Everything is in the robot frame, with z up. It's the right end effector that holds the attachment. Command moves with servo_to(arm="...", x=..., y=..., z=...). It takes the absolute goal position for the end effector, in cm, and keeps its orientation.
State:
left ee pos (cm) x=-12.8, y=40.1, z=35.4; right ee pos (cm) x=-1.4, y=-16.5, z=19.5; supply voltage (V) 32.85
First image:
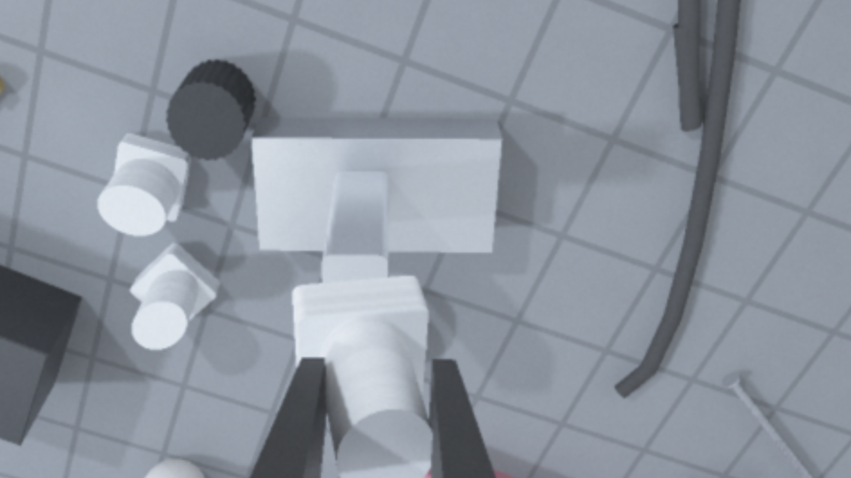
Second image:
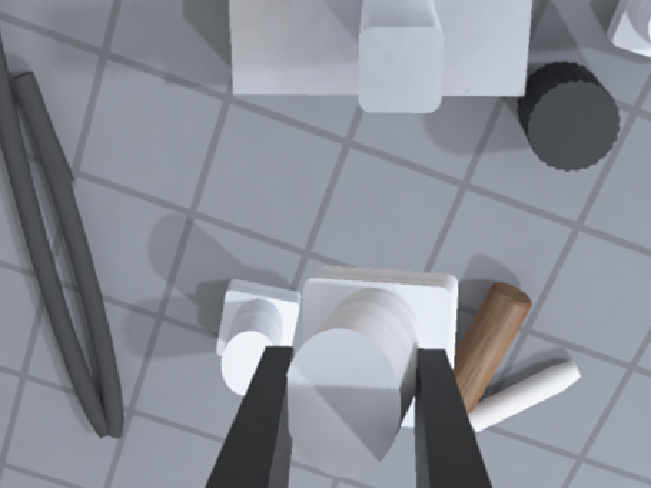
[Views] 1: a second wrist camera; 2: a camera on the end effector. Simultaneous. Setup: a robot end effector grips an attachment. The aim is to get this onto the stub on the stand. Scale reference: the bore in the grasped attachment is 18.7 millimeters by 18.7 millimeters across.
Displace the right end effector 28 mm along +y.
servo_to(arm="right", x=-1.4, y=-13.7, z=19.5)
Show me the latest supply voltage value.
32.85 V
